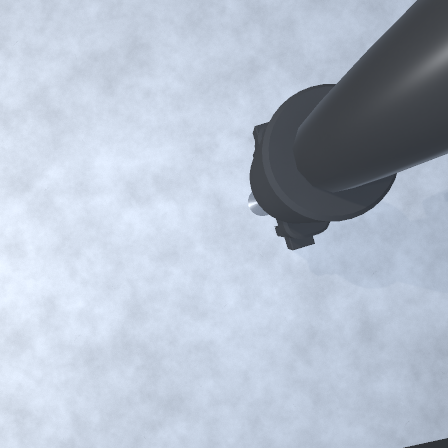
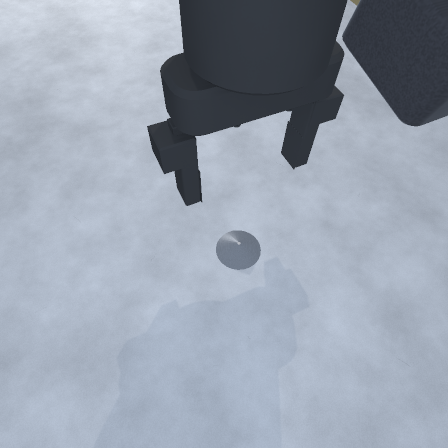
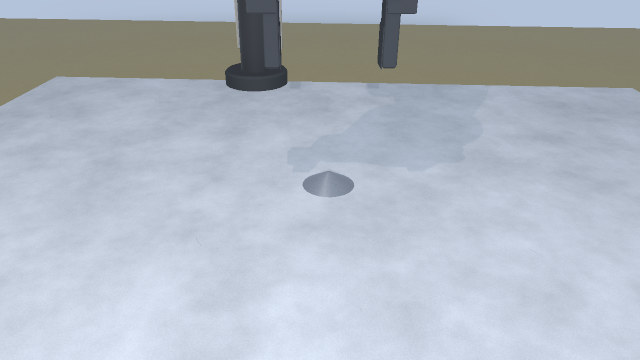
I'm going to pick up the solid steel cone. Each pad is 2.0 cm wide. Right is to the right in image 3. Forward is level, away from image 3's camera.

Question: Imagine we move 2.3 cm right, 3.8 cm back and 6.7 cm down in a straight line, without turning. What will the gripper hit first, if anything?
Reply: Nothing
